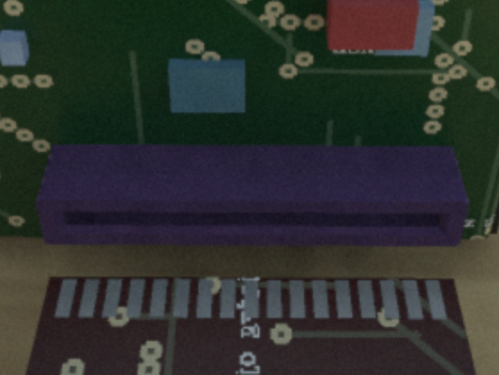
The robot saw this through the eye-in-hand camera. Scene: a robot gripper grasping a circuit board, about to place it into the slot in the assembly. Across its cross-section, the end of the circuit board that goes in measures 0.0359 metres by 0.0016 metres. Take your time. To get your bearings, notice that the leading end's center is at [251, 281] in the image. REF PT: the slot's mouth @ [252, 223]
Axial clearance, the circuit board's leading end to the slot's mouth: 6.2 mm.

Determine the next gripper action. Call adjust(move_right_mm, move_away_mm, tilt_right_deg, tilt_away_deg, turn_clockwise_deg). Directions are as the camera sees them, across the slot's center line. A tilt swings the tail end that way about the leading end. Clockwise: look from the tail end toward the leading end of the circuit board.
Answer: adjust(0.0, 0.0, 0, 0, 0)
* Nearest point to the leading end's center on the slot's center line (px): [252, 281]
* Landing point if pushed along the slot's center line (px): [252, 223]
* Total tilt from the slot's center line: 0°
